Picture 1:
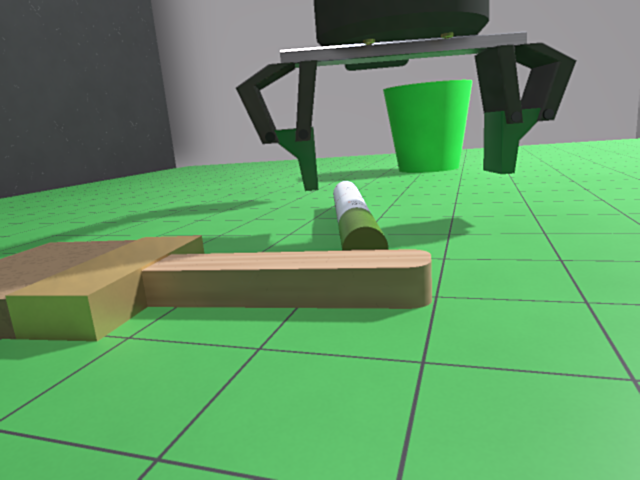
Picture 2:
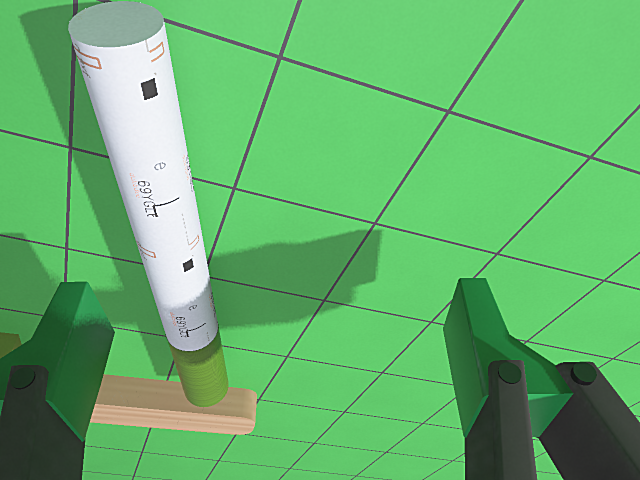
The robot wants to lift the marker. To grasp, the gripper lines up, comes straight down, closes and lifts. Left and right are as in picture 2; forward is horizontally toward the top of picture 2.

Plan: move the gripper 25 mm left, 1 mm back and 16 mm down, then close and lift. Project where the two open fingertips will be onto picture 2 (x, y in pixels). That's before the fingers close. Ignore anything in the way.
(23, 260) and (346, 258)

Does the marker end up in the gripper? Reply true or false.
true

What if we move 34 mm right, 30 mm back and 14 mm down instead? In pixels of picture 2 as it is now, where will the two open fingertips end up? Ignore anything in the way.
(255, 323) and (536, 321)

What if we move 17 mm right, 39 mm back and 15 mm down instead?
(202, 336) and (471, 334)
